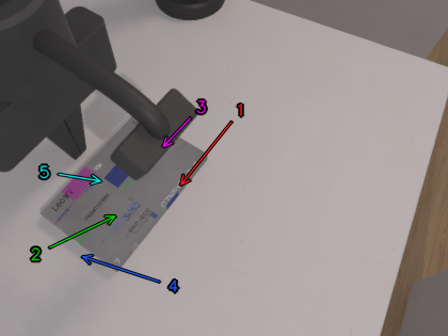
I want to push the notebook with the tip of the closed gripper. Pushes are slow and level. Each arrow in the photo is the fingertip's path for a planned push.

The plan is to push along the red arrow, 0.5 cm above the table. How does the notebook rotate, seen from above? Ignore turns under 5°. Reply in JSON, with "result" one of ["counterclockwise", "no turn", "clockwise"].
{"result": "clockwise"}
